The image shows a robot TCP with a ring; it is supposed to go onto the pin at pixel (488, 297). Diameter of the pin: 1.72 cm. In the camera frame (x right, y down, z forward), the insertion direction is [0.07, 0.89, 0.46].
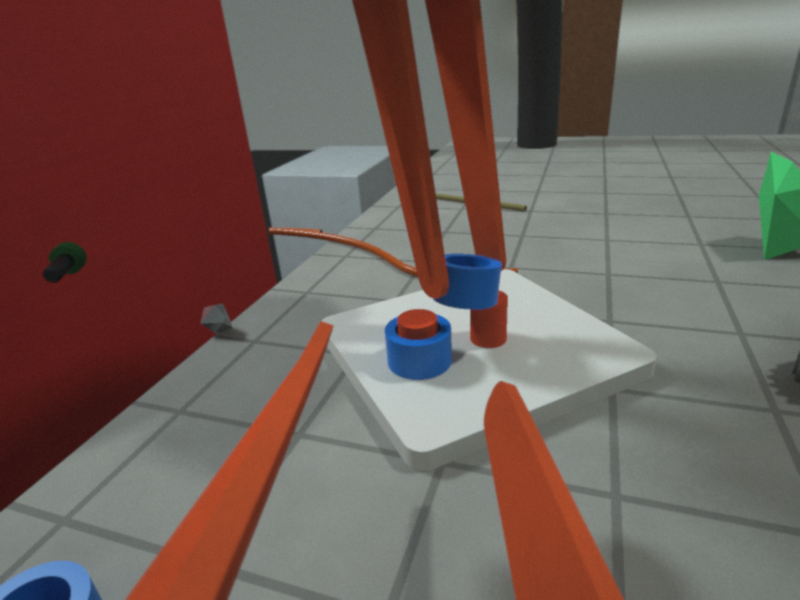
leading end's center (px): [464, 299]
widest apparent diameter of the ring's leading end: 66 px
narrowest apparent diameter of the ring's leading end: 19 px
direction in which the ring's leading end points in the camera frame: [-0.05, 0.95, 0.30]
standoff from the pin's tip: 3 mm
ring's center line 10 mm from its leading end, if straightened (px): [463, 278]
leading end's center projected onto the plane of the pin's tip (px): [464, 305]

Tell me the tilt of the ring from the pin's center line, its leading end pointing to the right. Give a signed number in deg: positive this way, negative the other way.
-5

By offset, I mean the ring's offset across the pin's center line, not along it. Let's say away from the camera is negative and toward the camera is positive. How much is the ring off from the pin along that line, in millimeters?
+8 mm

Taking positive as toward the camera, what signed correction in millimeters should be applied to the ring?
-8 mm

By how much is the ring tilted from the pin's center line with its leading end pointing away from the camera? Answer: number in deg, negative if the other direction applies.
-10
